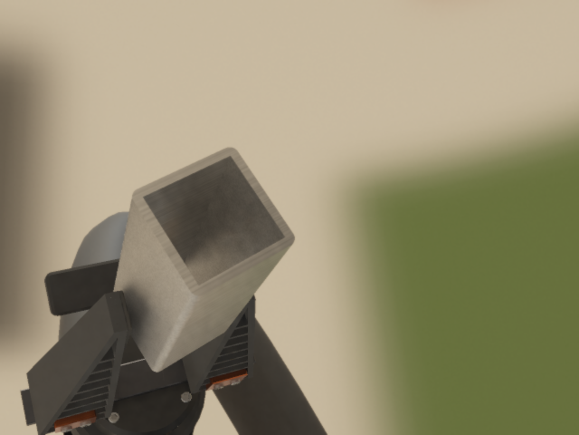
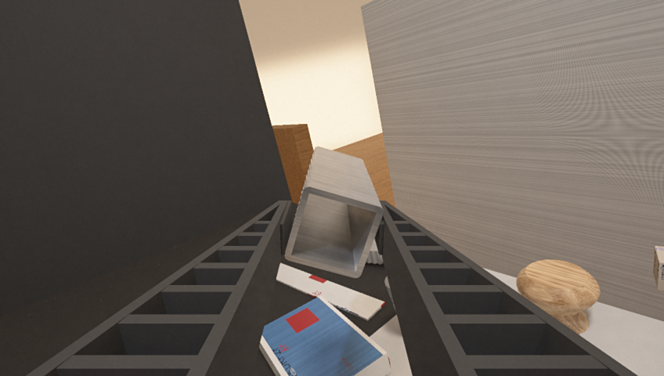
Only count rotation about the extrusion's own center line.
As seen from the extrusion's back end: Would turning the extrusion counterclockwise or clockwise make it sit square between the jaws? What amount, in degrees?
counterclockwise, 17°
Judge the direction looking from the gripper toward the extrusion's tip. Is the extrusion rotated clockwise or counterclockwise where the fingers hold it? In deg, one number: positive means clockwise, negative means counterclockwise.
17
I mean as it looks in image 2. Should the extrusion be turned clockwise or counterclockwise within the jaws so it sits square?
counterclockwise
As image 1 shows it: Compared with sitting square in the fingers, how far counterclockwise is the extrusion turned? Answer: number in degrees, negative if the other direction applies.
17
